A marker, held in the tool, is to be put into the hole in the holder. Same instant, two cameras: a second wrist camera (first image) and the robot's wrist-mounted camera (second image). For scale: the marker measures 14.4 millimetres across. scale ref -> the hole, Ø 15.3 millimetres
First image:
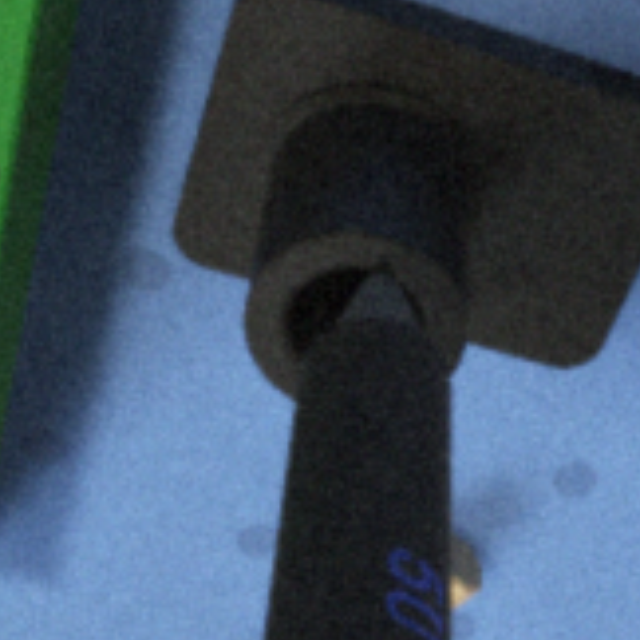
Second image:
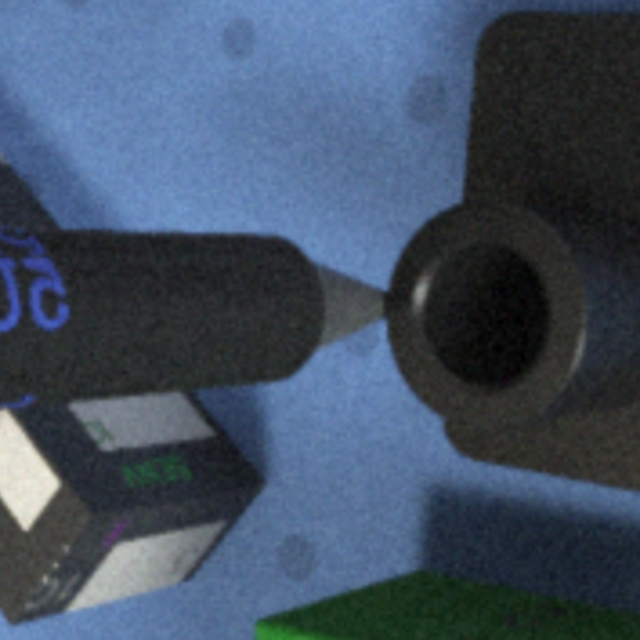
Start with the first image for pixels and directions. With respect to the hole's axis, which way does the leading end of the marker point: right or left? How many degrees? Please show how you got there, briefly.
Leading end at [382, 266]
50 mm back along its center line: [362, 569]
If it were straight, that would be at [361, 592]
The difference has a component of 0.5 px left
At about 12.33 px/mm, that's 0.5 / 12.33 = 0.0 mm
Its back end leans asin(0.0 / 50) = 0° that way
=> 0°
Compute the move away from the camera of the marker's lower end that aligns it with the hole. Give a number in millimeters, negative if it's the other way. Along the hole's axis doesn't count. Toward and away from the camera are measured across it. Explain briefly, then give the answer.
The first image: leading end at [382, 266], hole at [355, 331]
The second image: leading end at [397, 303], hole at [480, 314]
Let g be the gap along the axis, d the offset away from the first image's camera, and s the offset to the right in the first image
s ≈ 2.3 mm
In the first image it looks -7.0 mm out along the axis: 0.56 g + 0.83 d - 0.01 s = -7.0
In the second image it looks 9.0 mm out along the axis: 0.48 g - 0.88 d + 0.07 s = 9.0
Solving: g = 1.3 mm, d = -9.3 mm
=> 9.3
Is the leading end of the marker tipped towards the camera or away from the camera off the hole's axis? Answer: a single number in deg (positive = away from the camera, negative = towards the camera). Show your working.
If it were straight, the marker would be seen about 32° from end-on
It's seen about 29° from end-on
Its back end leans 32 - 29 = 3° towards the camera, so its leading end points away from the camera
=> 3
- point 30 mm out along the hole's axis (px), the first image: [341, 509]
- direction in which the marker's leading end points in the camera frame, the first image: [-0.03, -0.57, 0.82]
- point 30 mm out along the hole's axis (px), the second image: [321, 321]
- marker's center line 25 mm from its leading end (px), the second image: [250, 309]
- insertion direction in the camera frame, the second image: [0.52, 0.01, 0.85]
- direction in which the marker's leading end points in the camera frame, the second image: [0.57, 0.01, 0.82]
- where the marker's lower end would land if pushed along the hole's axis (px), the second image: [404, 303]
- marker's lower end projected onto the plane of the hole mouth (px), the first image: [383, 259]
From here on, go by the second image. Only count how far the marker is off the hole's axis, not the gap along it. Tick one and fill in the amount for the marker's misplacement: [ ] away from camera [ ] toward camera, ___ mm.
Away from camera, 9.5 mm
